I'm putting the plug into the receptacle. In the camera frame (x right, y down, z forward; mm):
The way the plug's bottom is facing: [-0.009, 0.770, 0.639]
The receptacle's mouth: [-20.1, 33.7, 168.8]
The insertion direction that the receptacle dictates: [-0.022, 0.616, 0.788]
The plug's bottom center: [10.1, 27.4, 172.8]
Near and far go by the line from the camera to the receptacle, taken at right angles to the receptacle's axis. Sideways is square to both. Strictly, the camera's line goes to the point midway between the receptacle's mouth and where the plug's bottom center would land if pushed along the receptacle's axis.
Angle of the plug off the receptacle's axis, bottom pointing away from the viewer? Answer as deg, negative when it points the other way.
-12

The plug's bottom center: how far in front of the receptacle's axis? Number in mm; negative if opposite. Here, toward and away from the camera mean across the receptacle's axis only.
-6.8

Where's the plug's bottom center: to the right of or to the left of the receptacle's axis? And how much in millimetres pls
30.3 mm right
